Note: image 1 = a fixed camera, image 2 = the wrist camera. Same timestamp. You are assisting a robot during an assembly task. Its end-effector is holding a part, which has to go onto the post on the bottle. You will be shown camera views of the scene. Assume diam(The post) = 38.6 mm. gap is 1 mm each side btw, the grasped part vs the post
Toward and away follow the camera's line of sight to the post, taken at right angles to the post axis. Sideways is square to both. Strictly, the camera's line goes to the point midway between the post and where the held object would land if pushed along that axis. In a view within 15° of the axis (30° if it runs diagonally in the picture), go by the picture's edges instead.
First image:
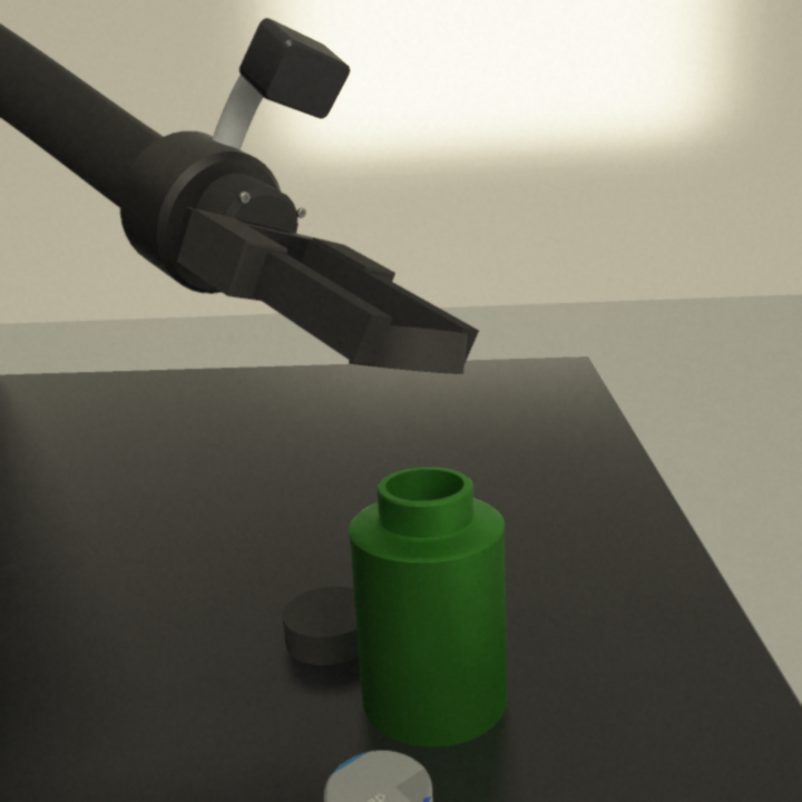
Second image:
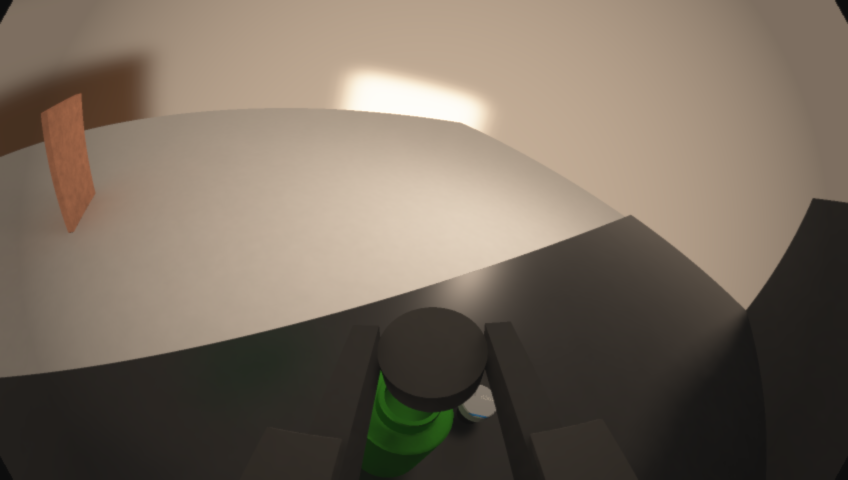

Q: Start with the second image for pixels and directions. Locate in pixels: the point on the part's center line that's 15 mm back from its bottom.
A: x=432, y=348

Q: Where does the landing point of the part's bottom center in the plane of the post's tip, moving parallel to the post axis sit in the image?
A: x=410, y=407

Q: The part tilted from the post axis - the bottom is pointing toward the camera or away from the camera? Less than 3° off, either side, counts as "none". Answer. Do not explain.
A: Away

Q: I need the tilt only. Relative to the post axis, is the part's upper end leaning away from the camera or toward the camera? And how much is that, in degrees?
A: Toward, 9°

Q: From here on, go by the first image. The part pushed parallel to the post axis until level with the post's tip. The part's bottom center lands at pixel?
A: x=411, y=480

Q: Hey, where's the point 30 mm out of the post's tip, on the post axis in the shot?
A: x=421, y=413

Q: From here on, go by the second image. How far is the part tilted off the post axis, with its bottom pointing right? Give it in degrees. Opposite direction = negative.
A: 13

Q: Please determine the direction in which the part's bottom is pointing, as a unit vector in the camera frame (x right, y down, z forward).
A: [0.02, 0.81, 0.58]

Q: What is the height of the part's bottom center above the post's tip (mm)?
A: 47 mm

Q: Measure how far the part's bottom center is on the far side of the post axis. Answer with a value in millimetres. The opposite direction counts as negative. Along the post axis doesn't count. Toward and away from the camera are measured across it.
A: -7

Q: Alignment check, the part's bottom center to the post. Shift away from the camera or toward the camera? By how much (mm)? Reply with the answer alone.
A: Away, 7 mm

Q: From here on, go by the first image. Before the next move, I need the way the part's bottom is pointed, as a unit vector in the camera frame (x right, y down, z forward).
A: [-0.09, 0.99, 0.06]

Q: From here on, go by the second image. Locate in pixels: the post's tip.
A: x=411, y=396

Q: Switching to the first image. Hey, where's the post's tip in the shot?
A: x=424, y=484

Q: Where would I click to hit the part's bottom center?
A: x=405, y=368

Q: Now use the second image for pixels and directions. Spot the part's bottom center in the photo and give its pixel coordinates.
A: x=432, y=366

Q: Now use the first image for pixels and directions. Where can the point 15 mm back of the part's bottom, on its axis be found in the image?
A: x=409, y=330

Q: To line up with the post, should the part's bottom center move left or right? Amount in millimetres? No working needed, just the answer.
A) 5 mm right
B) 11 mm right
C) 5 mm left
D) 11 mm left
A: A

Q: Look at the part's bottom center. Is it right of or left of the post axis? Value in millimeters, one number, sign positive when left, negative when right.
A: 5

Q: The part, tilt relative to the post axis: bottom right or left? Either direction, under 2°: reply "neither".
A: Left

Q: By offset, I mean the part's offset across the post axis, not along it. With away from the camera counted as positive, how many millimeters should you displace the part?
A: -5 mm

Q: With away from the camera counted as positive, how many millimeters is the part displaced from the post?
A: 5 mm
